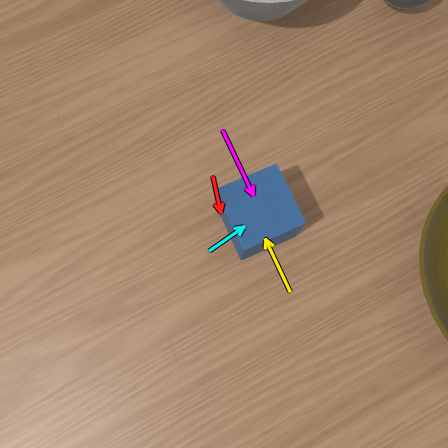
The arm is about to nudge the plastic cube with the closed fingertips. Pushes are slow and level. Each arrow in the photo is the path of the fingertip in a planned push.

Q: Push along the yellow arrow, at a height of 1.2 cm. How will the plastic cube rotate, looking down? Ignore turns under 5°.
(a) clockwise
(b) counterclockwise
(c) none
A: c
